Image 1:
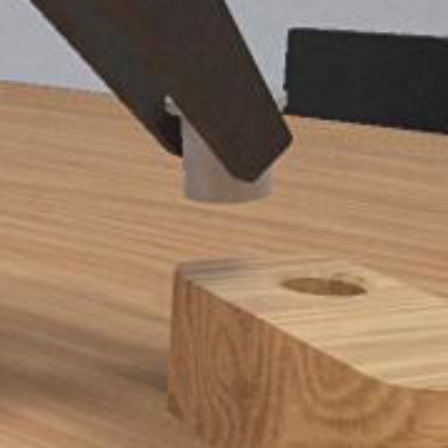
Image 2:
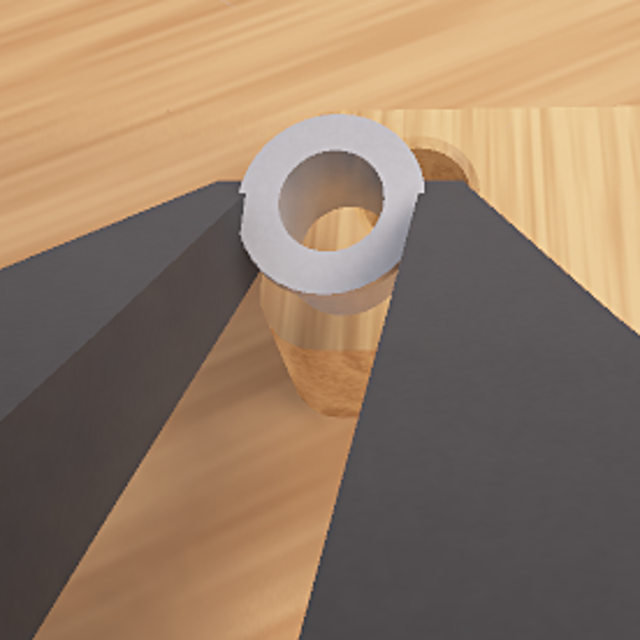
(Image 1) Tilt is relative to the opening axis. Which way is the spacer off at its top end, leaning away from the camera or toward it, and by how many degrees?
Toward the camera, 4.4°

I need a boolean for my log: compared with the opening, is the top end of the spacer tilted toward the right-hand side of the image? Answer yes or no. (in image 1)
no

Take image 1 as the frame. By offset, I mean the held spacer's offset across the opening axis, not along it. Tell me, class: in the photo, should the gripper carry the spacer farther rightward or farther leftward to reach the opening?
It should carry it farther rightward.

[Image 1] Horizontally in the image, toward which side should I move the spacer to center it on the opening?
The right.
